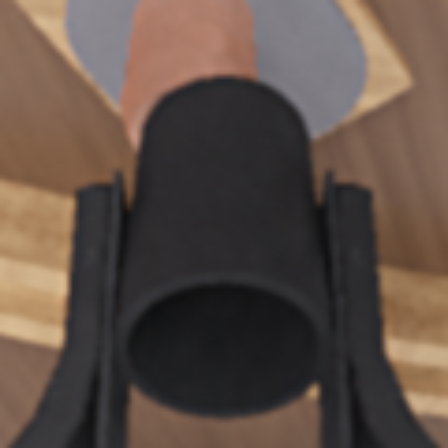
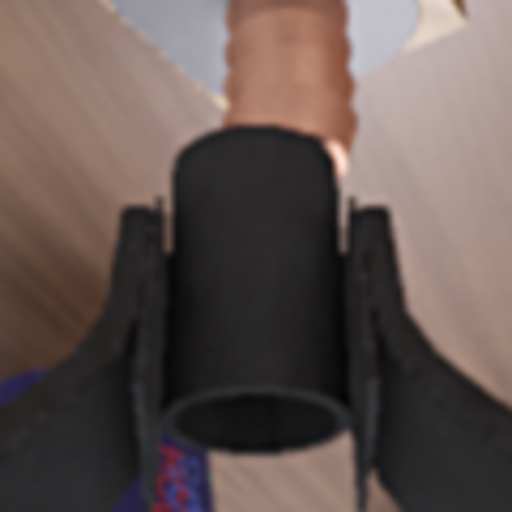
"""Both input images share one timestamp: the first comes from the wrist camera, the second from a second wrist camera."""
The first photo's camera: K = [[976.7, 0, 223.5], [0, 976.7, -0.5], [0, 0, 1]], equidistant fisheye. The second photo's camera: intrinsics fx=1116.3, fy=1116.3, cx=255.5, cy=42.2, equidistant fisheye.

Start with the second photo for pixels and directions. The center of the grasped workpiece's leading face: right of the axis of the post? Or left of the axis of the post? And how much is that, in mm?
4.1 mm left
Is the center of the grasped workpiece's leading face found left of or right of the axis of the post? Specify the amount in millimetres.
4.1 mm left
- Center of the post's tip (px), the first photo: [187, 134]
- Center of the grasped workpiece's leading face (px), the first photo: [224, 146]
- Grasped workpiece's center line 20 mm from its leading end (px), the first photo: [224, 268]
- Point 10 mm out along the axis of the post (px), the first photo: [184, 191]
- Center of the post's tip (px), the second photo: [291, 164]
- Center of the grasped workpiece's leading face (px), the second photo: [255, 171]
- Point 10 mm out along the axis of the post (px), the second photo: [293, 237]
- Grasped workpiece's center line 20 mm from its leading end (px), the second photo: [255, 329]
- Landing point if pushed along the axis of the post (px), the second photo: [255, 161]
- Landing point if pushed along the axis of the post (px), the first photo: [224, 138]
